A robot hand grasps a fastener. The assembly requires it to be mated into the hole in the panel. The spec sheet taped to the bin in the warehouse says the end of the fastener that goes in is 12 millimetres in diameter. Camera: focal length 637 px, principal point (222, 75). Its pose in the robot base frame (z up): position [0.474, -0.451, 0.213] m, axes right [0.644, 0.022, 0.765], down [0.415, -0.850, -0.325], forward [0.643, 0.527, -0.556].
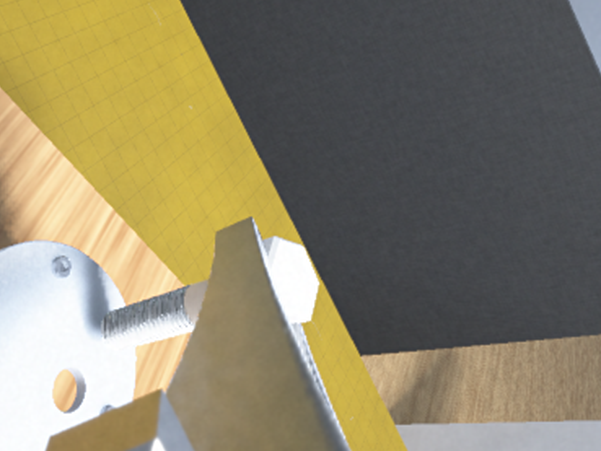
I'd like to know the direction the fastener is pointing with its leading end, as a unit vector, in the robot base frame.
[0.05, -0.07, -1.00]
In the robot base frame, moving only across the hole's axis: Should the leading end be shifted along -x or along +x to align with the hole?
-x
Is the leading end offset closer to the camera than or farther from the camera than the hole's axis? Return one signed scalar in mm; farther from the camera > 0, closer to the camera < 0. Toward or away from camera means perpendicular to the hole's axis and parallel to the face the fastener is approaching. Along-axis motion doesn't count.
12.3
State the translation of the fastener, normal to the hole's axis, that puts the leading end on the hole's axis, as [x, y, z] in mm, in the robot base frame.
[-9.0, -16.9, 0.0]
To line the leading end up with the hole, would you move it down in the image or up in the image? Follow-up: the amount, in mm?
Down, 14.7 mm
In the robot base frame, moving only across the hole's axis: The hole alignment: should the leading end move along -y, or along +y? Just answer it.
-y
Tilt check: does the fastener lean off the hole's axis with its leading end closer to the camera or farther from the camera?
Farther
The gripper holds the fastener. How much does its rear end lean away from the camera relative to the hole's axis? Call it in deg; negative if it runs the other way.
-2
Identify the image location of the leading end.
(115, 330)
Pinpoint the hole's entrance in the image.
(69, 389)
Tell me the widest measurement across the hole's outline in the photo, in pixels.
47 px
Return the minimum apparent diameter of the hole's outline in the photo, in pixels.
34 px
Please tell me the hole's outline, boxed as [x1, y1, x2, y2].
[51, 366, 86, 413]
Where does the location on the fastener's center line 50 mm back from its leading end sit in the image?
(236, 294)
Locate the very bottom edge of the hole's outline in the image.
(69, 413)
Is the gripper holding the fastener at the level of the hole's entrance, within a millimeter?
No
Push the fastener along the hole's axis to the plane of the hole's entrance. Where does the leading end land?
(100, 332)
